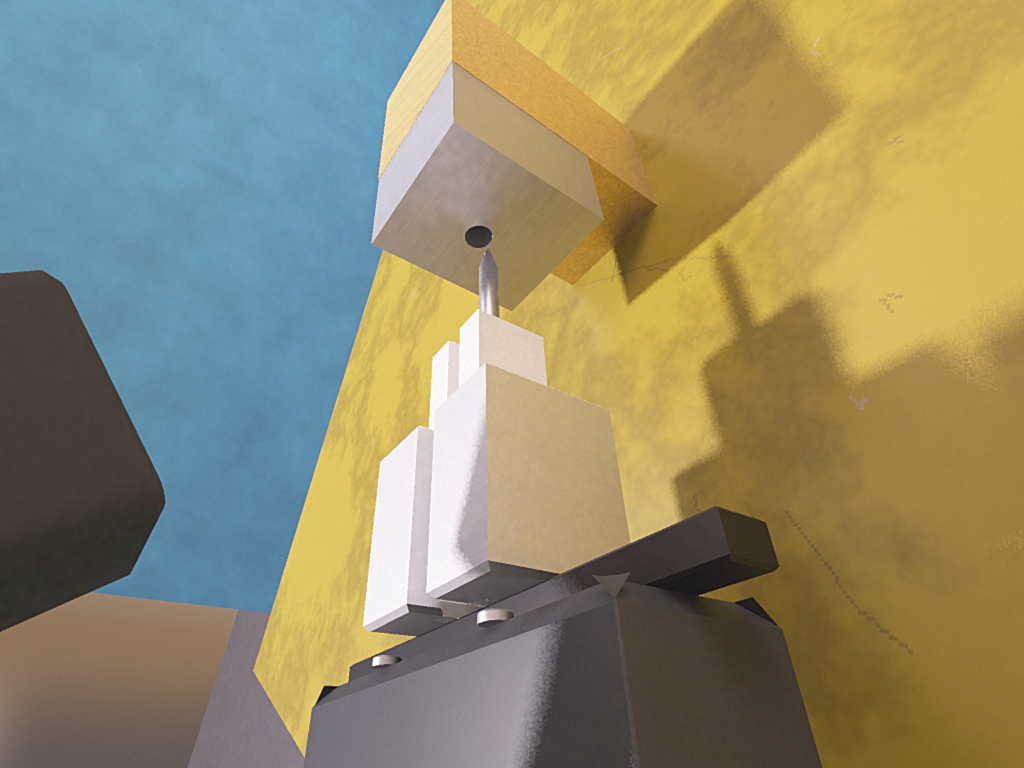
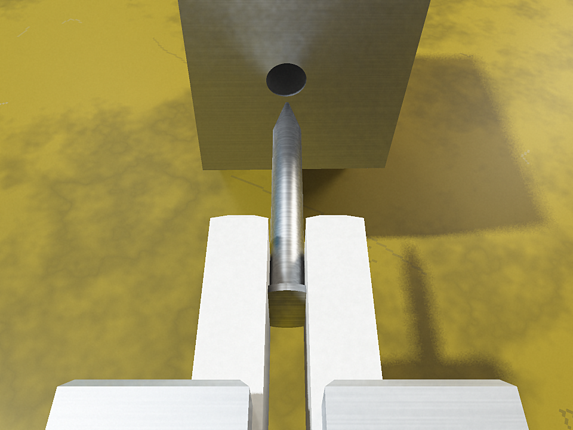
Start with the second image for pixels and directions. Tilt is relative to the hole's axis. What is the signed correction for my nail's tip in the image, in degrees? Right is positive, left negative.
-3°
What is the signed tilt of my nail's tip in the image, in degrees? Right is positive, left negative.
3°
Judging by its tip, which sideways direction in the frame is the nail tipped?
Right
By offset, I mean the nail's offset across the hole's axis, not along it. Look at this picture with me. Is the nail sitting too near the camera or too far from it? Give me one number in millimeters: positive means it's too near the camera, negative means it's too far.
-3 mm
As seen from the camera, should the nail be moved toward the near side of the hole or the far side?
near
